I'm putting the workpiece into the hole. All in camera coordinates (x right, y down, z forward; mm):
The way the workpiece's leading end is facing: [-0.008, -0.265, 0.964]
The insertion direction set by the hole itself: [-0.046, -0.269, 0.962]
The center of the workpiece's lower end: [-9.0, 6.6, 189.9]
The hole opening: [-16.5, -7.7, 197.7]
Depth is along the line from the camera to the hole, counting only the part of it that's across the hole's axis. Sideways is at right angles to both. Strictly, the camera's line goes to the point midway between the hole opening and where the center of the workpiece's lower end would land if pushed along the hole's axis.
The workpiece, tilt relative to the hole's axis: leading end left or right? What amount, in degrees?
Right, 2.2 deg

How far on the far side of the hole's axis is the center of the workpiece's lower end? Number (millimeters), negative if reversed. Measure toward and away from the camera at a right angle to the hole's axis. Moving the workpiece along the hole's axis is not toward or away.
11.0

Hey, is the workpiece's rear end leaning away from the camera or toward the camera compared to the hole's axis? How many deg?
Toward, 0.1 deg

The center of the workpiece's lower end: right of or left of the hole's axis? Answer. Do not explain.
Right
